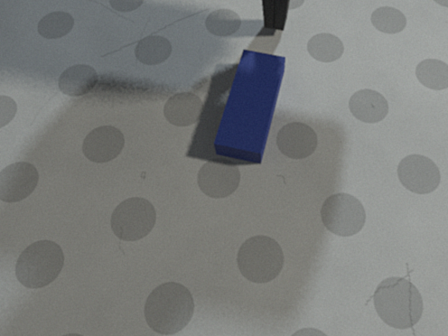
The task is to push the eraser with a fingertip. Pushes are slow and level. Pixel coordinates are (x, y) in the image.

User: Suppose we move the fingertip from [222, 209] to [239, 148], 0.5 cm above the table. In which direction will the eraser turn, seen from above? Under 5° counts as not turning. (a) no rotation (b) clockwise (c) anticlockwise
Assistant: a
